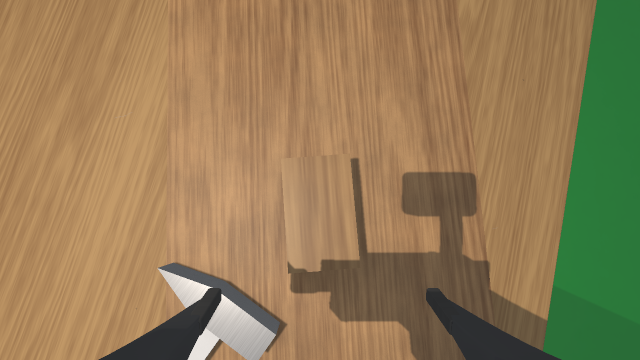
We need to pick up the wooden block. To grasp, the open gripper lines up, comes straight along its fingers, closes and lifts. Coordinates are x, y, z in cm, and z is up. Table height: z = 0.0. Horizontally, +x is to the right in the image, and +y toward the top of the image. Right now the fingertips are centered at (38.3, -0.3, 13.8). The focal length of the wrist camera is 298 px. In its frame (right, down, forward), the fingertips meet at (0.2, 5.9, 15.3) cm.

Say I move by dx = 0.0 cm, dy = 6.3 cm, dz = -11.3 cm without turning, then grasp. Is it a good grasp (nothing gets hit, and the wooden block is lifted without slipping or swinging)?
Yes
